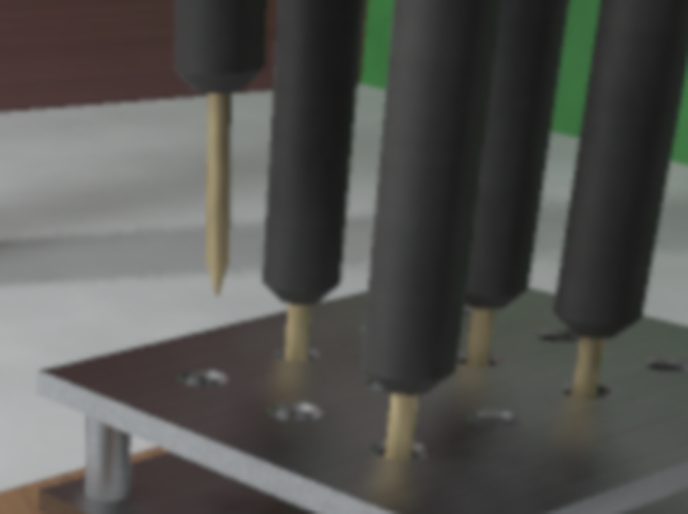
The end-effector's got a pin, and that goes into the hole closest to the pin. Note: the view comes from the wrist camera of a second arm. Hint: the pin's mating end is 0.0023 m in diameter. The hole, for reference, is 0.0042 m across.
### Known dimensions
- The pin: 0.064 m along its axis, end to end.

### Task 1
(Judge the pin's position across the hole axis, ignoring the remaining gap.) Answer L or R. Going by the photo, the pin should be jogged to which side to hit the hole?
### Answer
L

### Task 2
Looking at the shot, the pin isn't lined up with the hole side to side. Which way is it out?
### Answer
Right

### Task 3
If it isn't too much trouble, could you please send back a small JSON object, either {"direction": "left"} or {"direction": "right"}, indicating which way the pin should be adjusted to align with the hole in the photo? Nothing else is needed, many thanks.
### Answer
{"direction": "left"}

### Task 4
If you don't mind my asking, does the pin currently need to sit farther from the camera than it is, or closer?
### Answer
farther

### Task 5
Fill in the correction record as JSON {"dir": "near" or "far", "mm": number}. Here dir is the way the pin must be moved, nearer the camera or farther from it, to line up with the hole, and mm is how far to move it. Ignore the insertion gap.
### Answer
{"dir": "far", "mm": 3.1}

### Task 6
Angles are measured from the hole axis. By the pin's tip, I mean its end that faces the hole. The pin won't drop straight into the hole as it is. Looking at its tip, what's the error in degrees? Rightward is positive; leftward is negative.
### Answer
+2°
